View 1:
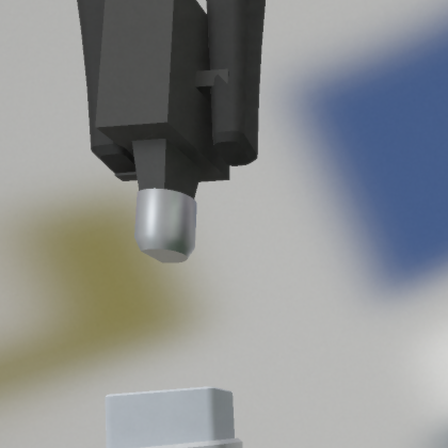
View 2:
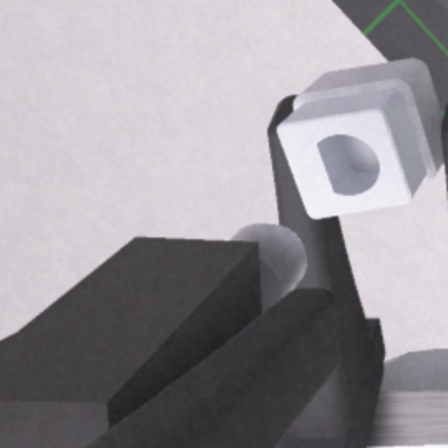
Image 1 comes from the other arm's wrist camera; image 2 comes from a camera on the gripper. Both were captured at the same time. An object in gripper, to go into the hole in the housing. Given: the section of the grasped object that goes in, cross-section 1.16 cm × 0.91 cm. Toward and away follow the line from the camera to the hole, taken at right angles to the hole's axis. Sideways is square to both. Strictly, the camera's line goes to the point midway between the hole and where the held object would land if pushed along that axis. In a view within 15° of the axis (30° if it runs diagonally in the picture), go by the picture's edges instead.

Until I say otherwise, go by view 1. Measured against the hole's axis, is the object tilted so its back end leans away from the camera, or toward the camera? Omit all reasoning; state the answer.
away
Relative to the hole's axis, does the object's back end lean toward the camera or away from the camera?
away
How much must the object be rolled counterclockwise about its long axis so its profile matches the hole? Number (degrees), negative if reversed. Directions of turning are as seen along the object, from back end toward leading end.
14.8
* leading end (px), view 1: (163, 256)
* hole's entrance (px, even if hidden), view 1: (174, 392)
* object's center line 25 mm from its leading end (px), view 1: (169, 146)
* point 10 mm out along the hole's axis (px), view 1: (172, 344)
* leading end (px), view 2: (272, 251)
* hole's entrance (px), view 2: (344, 165)
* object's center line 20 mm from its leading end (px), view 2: (213, 318)
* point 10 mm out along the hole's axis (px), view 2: (324, 190)
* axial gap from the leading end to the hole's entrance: 28.7 mm
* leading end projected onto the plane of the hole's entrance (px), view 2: (340, 168)
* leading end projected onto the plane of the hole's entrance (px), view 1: (168, 393)
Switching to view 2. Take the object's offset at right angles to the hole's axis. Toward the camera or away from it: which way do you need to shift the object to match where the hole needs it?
Toward
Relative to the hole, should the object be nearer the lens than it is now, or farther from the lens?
Nearer
